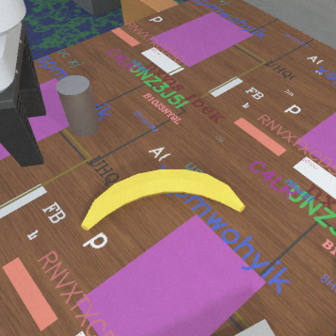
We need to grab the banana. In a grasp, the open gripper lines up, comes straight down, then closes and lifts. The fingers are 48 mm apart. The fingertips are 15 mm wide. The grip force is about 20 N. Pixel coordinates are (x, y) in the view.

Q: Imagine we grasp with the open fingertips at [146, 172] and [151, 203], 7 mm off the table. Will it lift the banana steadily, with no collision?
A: Yes
